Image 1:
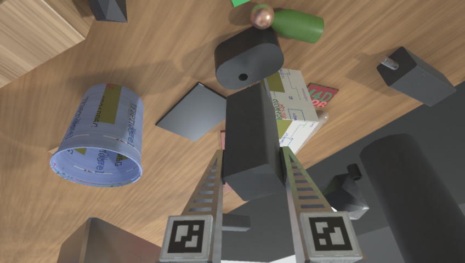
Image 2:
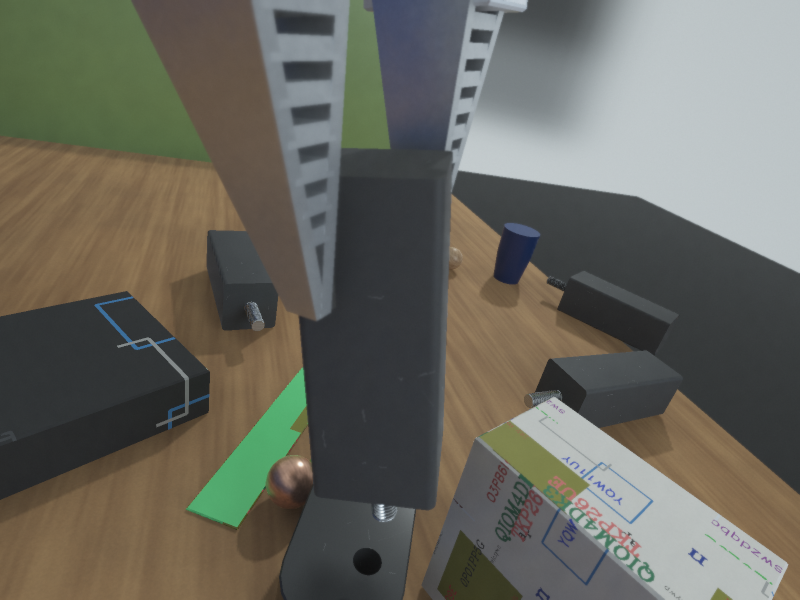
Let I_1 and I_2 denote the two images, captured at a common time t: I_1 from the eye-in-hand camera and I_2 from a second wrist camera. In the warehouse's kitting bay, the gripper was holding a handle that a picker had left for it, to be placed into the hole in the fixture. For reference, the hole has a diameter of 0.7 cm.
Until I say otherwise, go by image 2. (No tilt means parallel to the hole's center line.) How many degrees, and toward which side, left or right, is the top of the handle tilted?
12 degrees, left
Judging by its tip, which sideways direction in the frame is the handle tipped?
Right
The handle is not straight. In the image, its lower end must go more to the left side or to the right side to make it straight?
left
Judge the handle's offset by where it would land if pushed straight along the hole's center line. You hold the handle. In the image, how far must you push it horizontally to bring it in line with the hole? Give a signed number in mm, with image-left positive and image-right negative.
+1 mm
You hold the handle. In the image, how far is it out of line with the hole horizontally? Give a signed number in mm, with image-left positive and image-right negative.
-1 mm
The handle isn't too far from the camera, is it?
Yes, it is.
